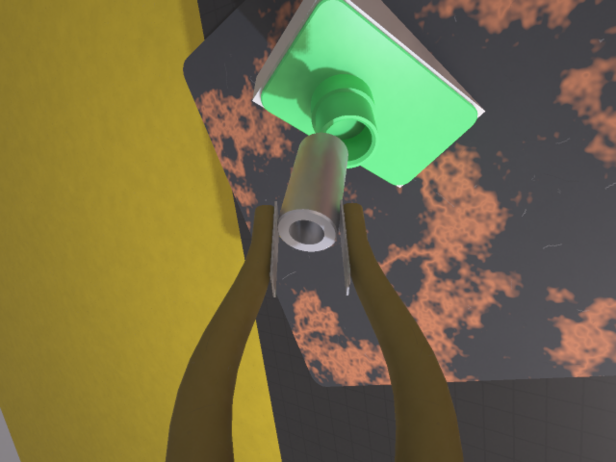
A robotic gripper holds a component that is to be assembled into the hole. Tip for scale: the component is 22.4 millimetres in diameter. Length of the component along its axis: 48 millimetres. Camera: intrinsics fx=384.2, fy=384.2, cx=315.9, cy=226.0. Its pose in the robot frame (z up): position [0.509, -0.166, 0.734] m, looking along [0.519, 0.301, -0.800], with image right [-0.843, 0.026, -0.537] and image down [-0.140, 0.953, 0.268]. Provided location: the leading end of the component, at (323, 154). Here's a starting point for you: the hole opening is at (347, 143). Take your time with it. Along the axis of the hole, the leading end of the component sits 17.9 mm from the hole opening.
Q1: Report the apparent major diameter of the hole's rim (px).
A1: 50 px

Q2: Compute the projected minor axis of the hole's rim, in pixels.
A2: 41 px

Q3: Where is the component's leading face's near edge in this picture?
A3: (320, 132)

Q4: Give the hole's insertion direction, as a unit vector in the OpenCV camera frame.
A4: [-0.03, -0.72, 0.69]

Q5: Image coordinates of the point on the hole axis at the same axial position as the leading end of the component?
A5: (351, 165)

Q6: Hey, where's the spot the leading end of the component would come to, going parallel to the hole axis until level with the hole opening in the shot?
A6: (321, 132)

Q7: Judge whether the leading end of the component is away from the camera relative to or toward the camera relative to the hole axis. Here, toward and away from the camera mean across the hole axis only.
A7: toward

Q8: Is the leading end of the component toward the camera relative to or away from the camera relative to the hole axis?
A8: toward

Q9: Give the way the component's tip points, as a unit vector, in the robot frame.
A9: [0.34, -0.48, -0.81]

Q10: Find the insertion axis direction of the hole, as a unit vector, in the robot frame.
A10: [0.48, -0.48, -0.73]

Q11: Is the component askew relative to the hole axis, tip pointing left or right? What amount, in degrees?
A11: right, 10 degrees
